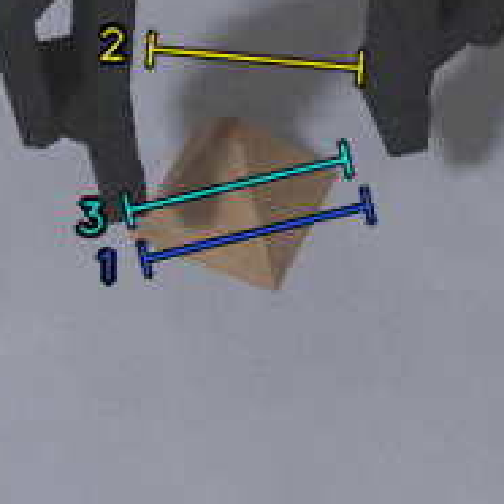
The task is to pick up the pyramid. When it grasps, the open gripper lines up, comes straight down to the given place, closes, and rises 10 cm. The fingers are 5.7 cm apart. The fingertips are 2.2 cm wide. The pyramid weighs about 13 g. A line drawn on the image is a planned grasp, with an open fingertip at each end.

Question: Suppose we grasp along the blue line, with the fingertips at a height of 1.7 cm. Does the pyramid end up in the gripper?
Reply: No
